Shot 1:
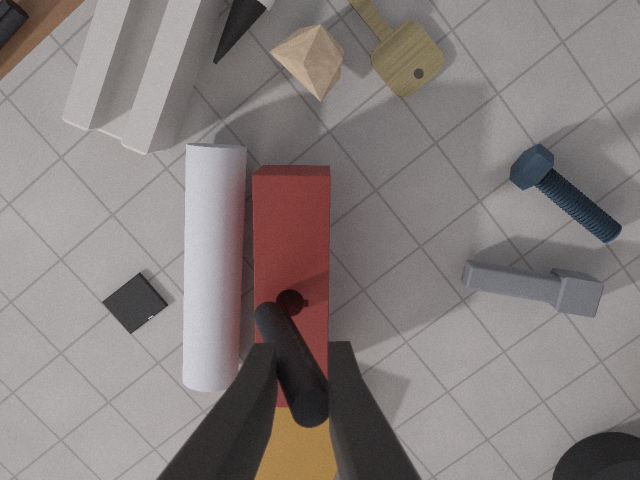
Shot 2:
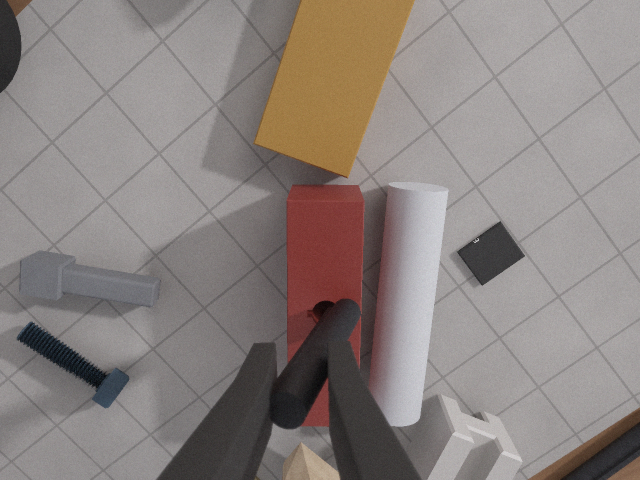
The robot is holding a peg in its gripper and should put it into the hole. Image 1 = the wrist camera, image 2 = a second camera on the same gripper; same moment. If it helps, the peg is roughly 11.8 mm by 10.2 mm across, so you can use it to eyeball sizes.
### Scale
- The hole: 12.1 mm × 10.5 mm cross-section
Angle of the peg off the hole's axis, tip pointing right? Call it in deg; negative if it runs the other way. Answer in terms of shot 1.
-14
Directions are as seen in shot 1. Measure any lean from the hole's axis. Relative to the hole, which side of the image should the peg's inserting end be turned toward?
Right
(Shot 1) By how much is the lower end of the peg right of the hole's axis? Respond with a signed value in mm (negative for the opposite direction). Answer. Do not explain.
-6.5
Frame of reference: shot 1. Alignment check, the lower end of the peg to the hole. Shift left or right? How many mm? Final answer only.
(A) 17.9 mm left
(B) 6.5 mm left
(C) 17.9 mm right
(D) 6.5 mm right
D
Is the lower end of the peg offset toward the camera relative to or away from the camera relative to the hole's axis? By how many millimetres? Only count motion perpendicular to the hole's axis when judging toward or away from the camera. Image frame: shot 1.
Away, 4.5 mm
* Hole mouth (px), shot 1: (289, 303)
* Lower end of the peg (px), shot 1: (268, 314)
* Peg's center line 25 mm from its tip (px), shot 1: (280, 341)
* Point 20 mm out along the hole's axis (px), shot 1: (286, 322)
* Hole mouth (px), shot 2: (325, 314)
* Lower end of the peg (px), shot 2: (346, 311)
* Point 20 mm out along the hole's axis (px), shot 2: (325, 336)
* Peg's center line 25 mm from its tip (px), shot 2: (329, 340)
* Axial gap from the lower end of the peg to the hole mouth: 4.9 mm
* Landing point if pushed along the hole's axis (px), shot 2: (346, 306)
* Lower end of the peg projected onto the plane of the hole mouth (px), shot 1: (269, 310)
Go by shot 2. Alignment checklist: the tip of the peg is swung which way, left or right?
right
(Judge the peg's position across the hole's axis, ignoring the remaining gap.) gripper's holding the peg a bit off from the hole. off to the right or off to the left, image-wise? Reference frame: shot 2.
to the right
